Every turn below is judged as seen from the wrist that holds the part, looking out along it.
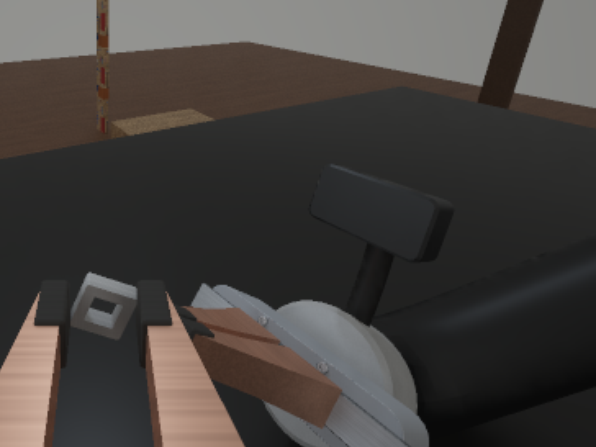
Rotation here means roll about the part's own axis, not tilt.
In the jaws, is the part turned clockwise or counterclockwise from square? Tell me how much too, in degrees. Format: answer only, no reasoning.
Clockwise, 21 degrees
